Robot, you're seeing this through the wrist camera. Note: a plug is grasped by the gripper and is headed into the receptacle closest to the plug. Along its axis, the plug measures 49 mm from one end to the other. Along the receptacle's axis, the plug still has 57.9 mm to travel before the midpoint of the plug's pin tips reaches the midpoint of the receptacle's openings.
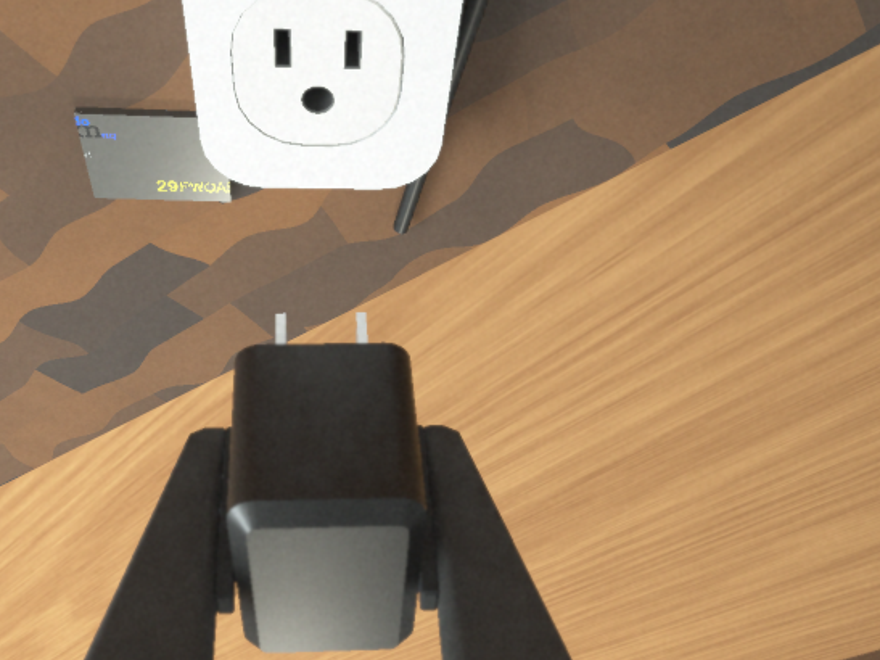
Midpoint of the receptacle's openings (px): (317, 73)
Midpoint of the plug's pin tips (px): (321, 350)
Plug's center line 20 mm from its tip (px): (324, 440)
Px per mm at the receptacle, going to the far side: 4.6
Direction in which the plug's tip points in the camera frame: [-0.05, -0.81, 0.59]
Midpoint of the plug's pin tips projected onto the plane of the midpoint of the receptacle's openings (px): (318, 102)
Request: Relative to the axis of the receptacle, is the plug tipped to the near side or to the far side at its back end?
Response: Near side
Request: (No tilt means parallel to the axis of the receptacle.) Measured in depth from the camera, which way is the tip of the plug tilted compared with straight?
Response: Away from the camera
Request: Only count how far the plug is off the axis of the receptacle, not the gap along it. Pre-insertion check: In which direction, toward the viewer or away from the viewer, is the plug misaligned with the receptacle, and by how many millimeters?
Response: Away from the viewer, 6 mm
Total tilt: 10.9°
